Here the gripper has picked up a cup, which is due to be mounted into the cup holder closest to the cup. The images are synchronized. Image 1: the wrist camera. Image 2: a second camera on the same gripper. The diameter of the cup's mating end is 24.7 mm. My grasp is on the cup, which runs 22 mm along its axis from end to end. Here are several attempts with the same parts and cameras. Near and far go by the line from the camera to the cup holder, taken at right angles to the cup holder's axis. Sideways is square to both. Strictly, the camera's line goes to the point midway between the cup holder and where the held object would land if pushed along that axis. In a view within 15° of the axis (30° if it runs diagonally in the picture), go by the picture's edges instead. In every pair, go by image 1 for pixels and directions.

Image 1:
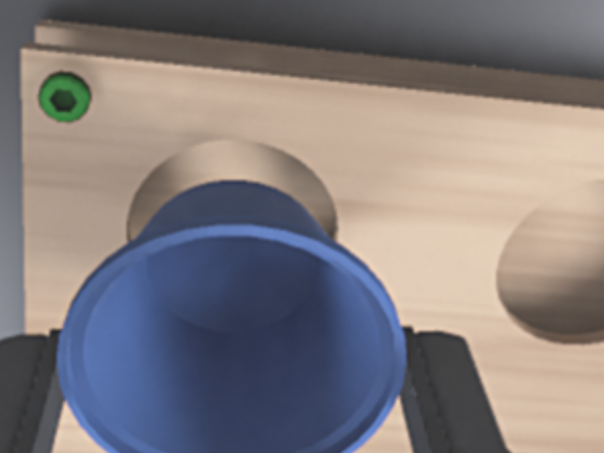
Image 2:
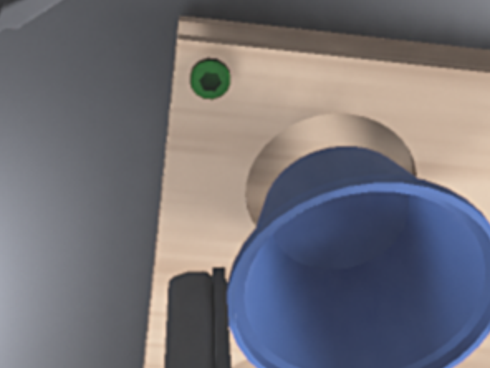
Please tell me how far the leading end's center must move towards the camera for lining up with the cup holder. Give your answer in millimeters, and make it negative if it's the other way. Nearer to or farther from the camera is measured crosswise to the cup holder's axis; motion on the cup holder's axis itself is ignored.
0.0

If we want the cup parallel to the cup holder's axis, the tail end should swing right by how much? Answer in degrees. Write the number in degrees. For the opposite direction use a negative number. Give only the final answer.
0
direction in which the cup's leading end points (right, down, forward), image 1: [-0.03, -0.49, 0.87]

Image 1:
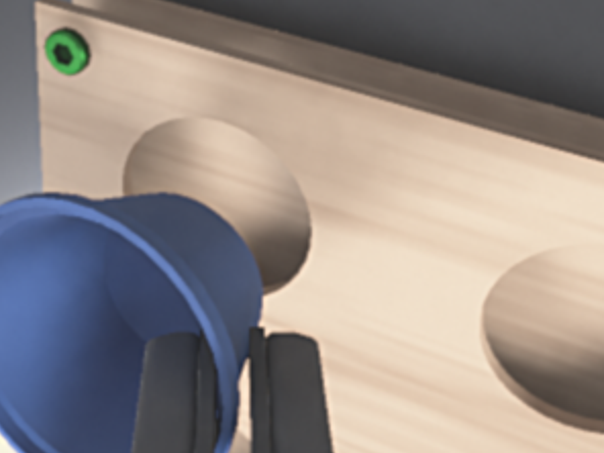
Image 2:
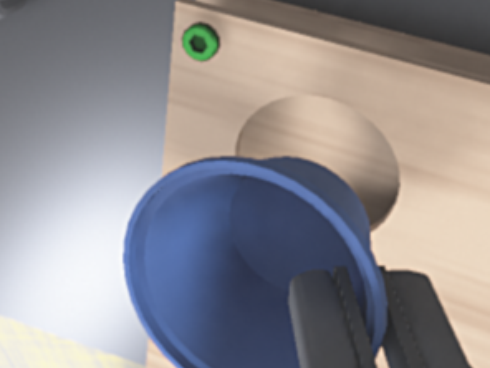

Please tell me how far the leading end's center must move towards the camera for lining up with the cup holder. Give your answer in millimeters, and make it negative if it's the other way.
2.7

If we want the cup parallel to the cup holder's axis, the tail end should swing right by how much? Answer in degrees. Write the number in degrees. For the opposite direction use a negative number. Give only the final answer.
8
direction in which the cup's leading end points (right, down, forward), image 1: [0.43, -0.31, 0.84]

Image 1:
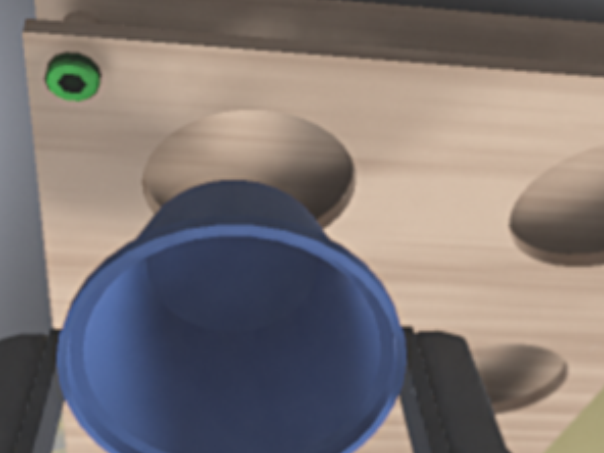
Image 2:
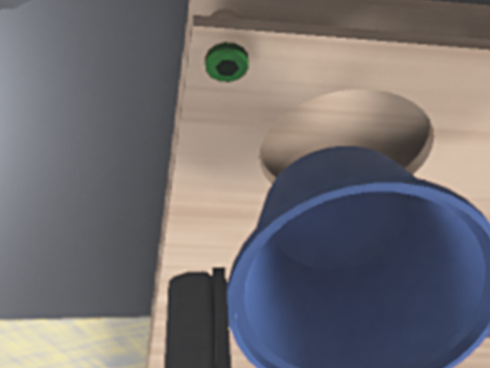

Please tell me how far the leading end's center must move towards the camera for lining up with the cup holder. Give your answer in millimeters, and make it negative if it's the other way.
3.1

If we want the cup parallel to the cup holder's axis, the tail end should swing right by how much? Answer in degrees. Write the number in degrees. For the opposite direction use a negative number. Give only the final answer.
0
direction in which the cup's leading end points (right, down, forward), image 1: [-0.03, -0.49, 0.87]

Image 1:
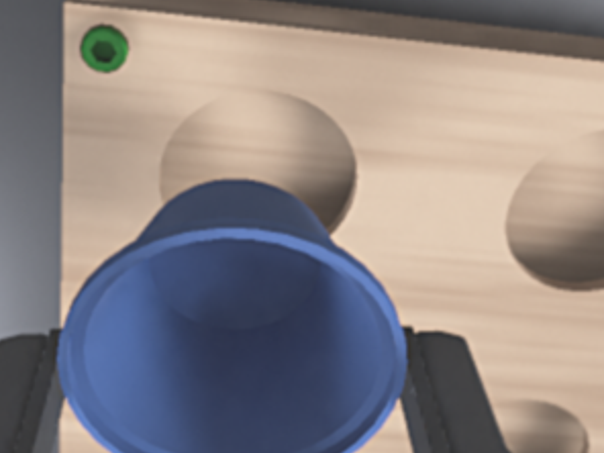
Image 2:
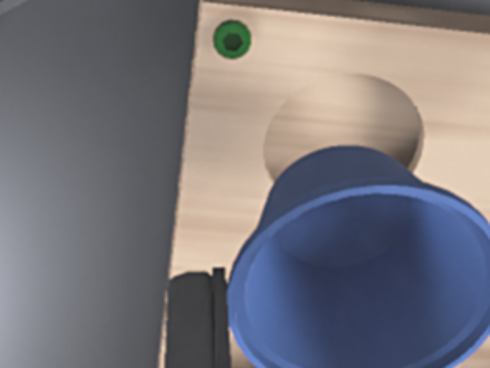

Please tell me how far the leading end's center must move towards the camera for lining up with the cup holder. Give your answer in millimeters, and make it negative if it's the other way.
2.4

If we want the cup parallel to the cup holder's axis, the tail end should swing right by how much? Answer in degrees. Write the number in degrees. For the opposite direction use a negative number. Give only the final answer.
1
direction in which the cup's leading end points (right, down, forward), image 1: [-0.02, -0.50, 0.86]
